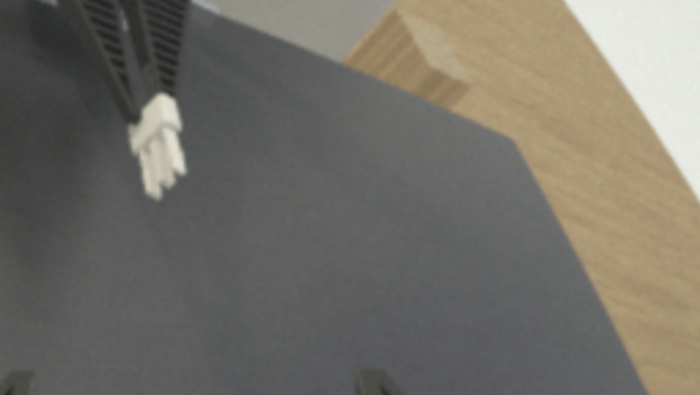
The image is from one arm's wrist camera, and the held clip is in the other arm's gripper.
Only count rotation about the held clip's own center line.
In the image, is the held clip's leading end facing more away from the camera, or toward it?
toward
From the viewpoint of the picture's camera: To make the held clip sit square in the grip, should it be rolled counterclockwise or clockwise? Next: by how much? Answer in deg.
counterclockwise, 8°
